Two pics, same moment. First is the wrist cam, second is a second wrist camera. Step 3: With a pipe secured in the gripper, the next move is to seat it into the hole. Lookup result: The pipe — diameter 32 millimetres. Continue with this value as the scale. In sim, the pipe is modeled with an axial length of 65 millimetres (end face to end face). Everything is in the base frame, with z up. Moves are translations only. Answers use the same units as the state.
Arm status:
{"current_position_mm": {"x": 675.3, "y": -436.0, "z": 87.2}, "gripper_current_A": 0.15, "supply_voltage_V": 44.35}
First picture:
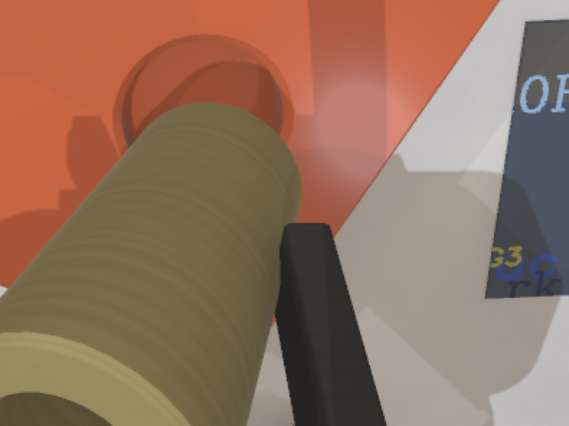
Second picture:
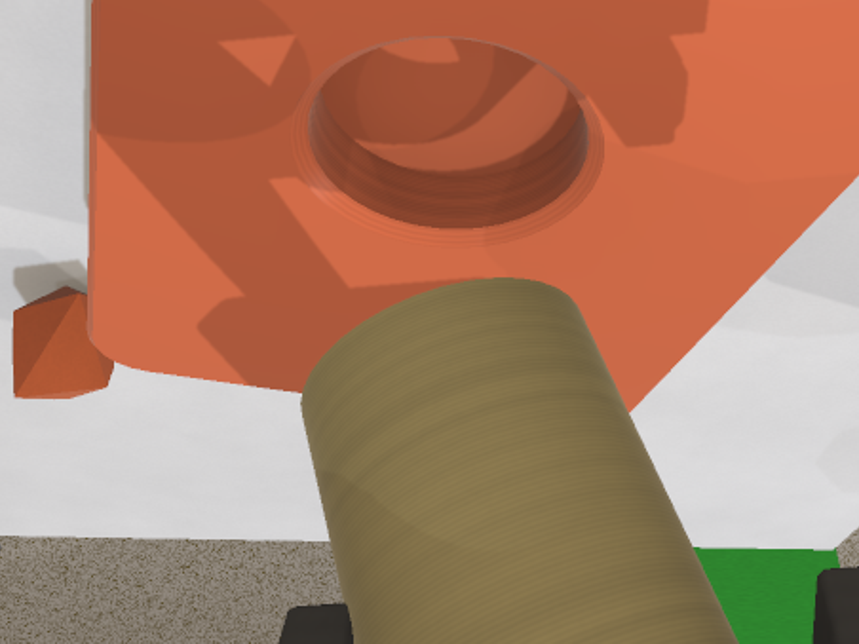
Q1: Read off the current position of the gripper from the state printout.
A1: {"x": 675.3, "y": -436.0, "z": 87.2}

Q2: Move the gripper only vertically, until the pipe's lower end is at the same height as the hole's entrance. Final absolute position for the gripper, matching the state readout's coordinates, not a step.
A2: {"x": 675.3, "y": -436.0, "z": 55.5}

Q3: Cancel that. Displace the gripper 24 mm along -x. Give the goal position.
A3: {"x": 651.3, "y": -436.0, "z": 87.2}
